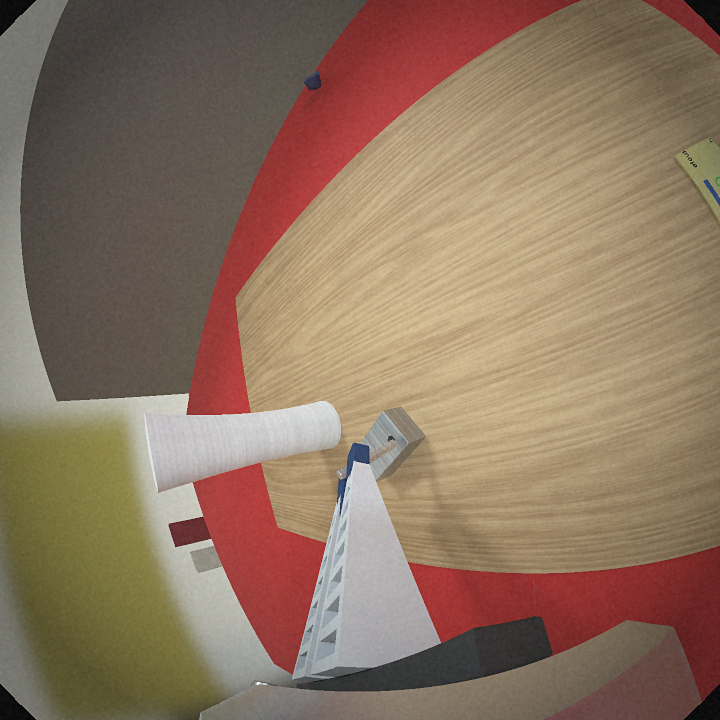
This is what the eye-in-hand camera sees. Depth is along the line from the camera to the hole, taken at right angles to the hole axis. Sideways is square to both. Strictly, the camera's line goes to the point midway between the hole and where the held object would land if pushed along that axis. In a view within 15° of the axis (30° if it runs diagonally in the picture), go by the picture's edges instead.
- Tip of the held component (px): [394, 443]
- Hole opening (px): [391, 440]
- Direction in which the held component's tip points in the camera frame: [0.76, -0.27, 0.58]
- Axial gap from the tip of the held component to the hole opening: 3.1 mm
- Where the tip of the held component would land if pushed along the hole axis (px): [398, 441]
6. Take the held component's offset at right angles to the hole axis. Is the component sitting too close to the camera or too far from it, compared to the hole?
Too close
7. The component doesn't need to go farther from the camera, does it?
Yes, it does.
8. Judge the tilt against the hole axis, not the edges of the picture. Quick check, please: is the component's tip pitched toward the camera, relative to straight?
Yes
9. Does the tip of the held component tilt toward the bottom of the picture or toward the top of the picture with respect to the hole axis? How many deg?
Up, 11°
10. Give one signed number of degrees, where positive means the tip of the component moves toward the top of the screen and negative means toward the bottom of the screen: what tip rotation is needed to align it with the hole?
-11
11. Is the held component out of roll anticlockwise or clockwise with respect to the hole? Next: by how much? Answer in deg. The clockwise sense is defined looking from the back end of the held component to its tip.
Can't tell exactly from this view: somewhere between 4° anticlockwise and 38° anticlockwise. I'd look again from closer, or from another side.
